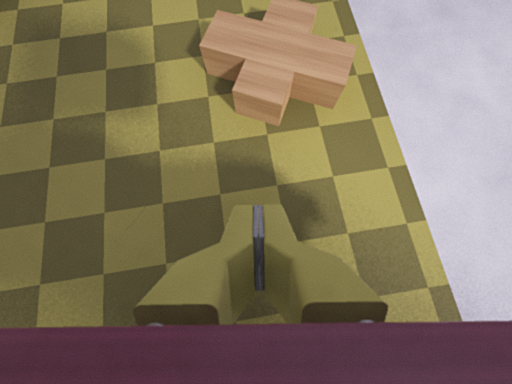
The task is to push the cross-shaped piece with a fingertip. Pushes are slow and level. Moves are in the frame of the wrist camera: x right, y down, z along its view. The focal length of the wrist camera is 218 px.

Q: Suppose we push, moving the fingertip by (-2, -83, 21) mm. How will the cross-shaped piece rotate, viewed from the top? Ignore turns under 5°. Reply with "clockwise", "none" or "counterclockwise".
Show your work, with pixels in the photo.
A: The push goes from (258, 228) to (254, 57).
In the photo, it goes mostly up.
The center of mass is at (276, 60). Projected to the push's height, it's at (276, 55).
The push's line passes left of the center of mass.
Pushing up, left of the center of mass, turns it clockwise.
Answer: clockwise
